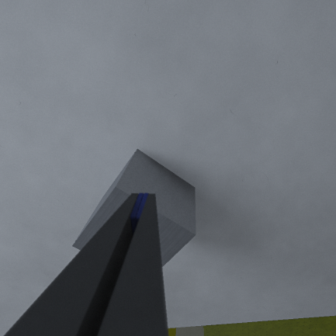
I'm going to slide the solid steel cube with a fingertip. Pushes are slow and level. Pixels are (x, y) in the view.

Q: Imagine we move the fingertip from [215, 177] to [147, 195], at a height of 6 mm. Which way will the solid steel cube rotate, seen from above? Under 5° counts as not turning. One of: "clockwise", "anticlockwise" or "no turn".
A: clockwise
